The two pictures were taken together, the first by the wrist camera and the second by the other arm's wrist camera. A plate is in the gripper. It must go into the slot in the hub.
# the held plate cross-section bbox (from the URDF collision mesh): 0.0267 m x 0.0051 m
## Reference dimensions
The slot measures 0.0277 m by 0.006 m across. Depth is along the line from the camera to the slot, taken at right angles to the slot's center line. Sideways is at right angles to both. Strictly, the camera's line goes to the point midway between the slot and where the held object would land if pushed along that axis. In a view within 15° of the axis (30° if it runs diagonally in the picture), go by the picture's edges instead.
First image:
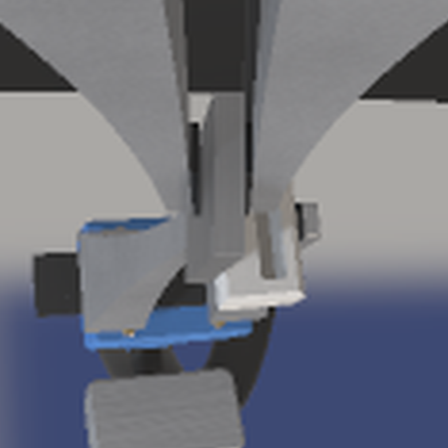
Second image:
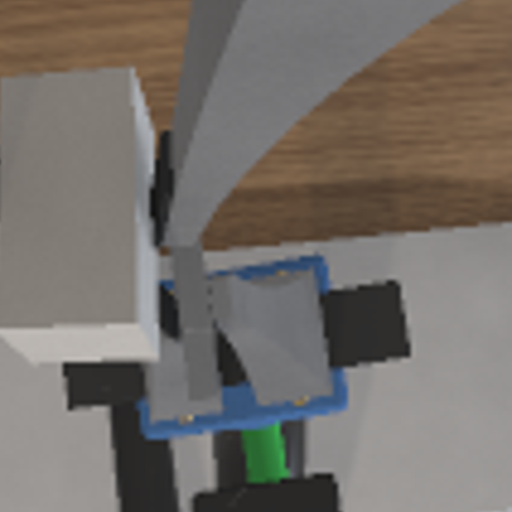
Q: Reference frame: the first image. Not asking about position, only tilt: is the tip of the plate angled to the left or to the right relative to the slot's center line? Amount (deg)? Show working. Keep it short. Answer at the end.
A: Tip at [197, 224]
50 mm back along its center line: [224, 180]
If it were straight, that would be at [204, 175]
The difference has a component of 20.1 px to the right
At about 6.02 px/mm, that's 20.1 / 6.02 = 3.3 mm
Its tail end leans asin(3.3 / 50) = 4° that way, so its tip points to the left
So: left, 4°
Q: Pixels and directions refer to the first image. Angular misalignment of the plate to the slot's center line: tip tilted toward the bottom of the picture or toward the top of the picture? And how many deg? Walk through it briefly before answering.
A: Tip at [197, 224]
50 mm back along its center line: [224, 180]
If it were straight, that would be at [204, 175]
The difference has a component of 4.3 px toward the bottom of the picture
At about 5.88 px/mm, that's 4.3 / 5.88 = 0.7 mm
Its tail end leans asin(0.7 / 50) = 1° that way, so its tip points toward the top of the picture
So: up, 1°
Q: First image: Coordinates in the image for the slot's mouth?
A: [268, 219]
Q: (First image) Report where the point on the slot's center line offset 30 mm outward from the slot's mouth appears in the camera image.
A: [284, 193]
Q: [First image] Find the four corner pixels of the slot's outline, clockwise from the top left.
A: [249, 161], [274, 159], [287, 277], [261, 280]
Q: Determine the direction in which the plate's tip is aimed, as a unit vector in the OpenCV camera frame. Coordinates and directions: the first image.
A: [-0.14, 0.17, 0.98]
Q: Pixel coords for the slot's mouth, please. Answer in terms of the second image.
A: [78, 246]
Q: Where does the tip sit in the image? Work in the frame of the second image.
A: [186, 248]
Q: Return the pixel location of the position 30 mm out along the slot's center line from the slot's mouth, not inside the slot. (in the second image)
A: [109, 296]
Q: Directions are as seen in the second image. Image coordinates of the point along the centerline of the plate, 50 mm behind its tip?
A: [193, 328]
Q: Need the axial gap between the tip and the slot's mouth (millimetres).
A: 3.6 mm
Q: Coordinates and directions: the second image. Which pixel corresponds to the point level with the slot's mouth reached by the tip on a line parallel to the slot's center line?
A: [183, 241]
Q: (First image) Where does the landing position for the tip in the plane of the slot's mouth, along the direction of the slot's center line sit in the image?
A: [197, 226]
